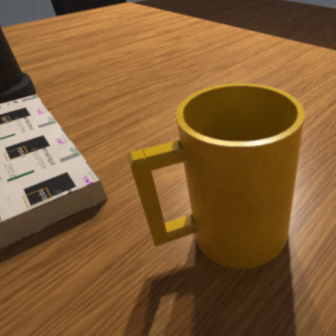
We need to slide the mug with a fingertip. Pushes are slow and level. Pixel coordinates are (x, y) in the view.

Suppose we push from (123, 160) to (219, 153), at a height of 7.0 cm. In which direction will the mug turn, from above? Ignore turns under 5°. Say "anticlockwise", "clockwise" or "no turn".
no turn

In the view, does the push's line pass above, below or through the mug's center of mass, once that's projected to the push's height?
Through it

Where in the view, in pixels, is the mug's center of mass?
(232, 188)
